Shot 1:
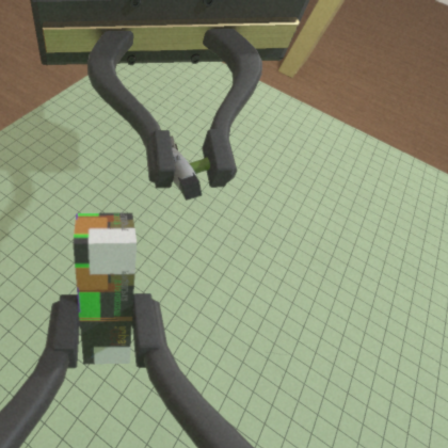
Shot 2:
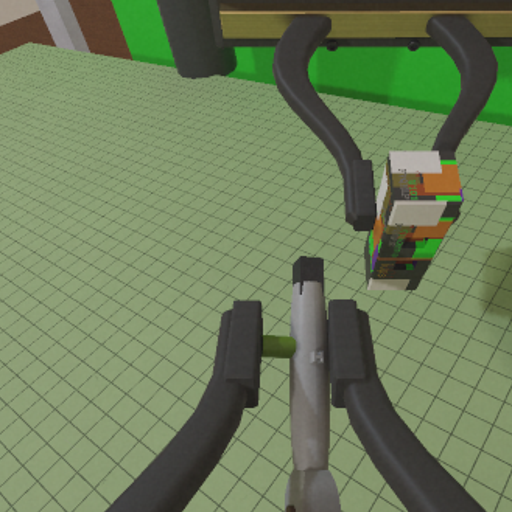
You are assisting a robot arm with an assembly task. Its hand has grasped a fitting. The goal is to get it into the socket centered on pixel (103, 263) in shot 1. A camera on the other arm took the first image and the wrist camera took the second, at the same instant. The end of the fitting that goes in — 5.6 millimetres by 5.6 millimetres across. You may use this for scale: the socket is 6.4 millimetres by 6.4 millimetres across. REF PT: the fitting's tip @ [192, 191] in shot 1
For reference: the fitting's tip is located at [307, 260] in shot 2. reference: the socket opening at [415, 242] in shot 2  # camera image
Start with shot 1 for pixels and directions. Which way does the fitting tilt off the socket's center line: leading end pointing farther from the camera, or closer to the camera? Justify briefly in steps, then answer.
Leading end at [192, 191]
30 mm back along its center line: [176, 164]
If it were straight, that would be at [177, 156]
The difference has a component of 7.8 px farther from the camera
At about 2.32 px/mm, that's 7.8 / 2.32 = 3.4 mm
Its rear end leans asin(3.4 / 30) = 7° that way, so its leading end points closer to the camera
Answer: closer
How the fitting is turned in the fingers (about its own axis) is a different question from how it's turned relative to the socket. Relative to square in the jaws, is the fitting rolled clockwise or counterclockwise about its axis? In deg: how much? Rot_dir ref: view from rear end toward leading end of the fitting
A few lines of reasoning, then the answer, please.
Across its leading end, its midline runs from [184, 193] to [201, 188]
Square in the fingers, that would run from [184, 191] to [201, 190]
So it's rolled about 17° clockwise
Answer: clockwise, 17 deg
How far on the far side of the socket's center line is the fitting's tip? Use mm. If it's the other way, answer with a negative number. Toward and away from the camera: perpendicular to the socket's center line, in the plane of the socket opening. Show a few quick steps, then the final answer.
Shot 1: leading end at [192, 191], socket at [103, 263]
Shot 2: leading end at [307, 260], socket at [415, 242]
Let g be the gap along the axis, d the offset away from shot 1's camera, and s the offset to the right in shot 1
s ≈ 33.8 mm
In shot 1 it looks 24.0 mm out along the axis: 0.63 g - 0.75 d + 0.18 s = 24.0
In shot 2 it looks 1.0 mm out along the axis: 0.88 g + 0.41 d - 0.23 s = 1.0
Solving: g = 15.2 mm, d = -11.1 mm
Answer: -11.1
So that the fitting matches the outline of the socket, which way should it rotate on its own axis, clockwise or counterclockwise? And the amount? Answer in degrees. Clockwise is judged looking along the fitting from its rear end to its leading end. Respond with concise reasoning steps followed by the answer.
Across its leading end, its midline runs from [184, 193] to [201, 188]
Matched to the socket, that would run from [184, 191] to [201, 190]
So it's rolled about 17° clockwise
Answer: counterclockwise, 17 deg
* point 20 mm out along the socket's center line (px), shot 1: [102, 230]
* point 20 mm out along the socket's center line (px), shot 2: [424, 310]
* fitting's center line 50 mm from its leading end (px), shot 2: [311, 501]
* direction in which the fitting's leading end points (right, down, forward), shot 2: [0.00, -0.93, 0.36]
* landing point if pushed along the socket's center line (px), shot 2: [307, 206]
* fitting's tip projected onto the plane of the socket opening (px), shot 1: [203, 214]
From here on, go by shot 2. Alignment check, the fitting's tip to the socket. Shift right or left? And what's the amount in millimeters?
right, 27.0 mm
